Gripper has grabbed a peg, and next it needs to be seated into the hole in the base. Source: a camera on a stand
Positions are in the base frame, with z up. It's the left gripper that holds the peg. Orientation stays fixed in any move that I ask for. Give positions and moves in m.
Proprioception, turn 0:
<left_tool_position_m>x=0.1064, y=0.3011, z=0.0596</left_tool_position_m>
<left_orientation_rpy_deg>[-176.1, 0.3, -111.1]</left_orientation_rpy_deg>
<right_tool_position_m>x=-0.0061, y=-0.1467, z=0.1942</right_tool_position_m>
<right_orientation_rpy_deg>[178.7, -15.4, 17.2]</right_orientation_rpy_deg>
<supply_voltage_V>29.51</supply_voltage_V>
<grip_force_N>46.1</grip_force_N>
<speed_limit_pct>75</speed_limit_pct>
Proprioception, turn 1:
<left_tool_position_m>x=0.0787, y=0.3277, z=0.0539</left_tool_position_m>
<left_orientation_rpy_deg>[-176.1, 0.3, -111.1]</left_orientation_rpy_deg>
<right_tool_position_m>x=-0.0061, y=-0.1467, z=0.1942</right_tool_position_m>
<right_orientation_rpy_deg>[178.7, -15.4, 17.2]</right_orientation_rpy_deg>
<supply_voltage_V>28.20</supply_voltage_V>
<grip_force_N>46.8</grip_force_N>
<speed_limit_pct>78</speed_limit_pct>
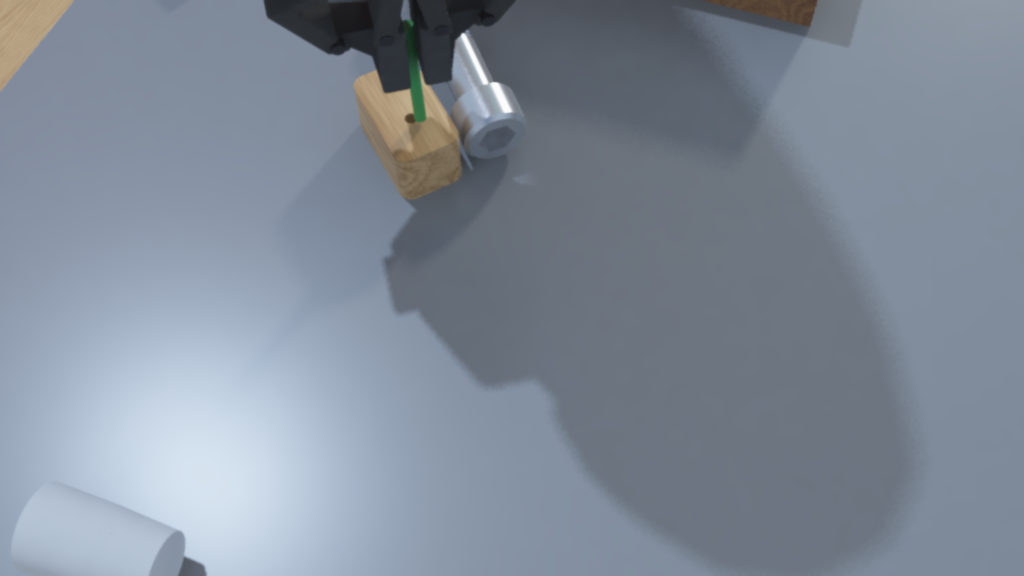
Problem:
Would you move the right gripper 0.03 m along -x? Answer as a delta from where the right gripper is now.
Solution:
x=-0.0300, y=0.0000, z=0.0000

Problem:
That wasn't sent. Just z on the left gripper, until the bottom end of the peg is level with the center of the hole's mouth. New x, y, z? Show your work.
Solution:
Now at x=0.0787, y=0.3277, z=0.0539
Move by x=0.0000, y=0.0000, z=-0.0017
x: 0.0787 + 0.0000 = 0.0787
y: 0.3277 + 0.0000 = 0.3277
z: 0.0539 - 0.0017 = 0.0522
So: x=0.0787, y=0.3277, z=0.0522
